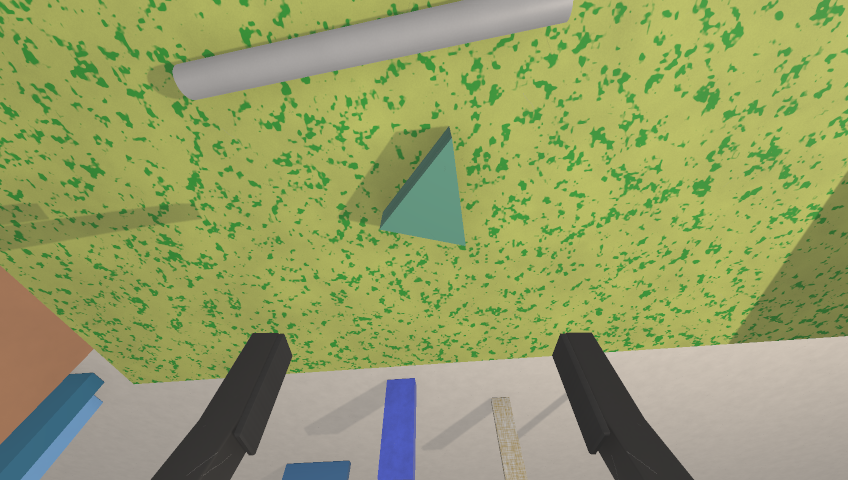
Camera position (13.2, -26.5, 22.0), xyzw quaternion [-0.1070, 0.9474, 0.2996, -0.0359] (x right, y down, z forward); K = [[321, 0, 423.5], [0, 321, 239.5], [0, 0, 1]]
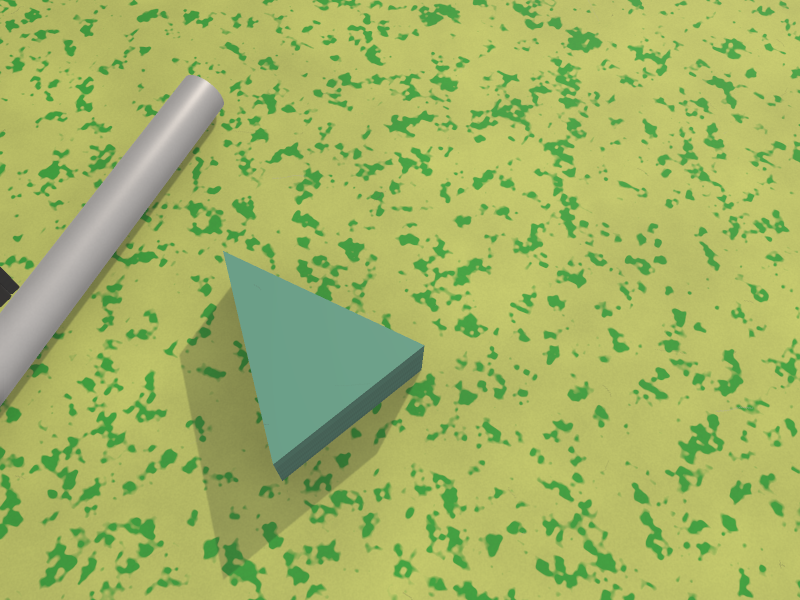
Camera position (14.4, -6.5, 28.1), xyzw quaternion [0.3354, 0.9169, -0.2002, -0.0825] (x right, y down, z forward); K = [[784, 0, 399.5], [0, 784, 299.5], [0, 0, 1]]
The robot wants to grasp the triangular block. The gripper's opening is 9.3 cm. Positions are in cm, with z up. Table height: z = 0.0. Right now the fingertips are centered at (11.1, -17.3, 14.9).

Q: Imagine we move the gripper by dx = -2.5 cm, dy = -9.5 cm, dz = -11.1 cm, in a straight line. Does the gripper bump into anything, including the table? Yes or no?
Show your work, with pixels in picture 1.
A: Path of the gripper's tip: (422, 344) to (519, 32)
Height above the table: 14.9 cm to 3.8 cm
Nothing is in the way.
Answer: No
